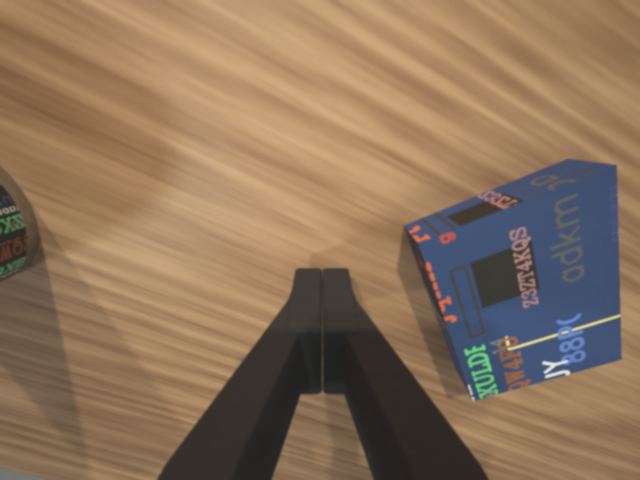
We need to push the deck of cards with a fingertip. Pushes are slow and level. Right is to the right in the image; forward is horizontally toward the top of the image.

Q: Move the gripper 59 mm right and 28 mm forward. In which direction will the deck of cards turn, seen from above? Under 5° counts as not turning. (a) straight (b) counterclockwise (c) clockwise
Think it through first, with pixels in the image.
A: The push goes from (322, 294) to (477, 232).
In the image, it goes mostly right.
The center of mass is at (514, 293).
The push's line passes above the center of mass.
Pushing right, above the center of mass, turns it clockwise.
Answer: c

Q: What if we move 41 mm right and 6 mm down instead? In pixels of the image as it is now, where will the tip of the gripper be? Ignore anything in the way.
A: (415, 287)

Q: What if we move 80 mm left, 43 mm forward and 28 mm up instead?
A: (18, 217)
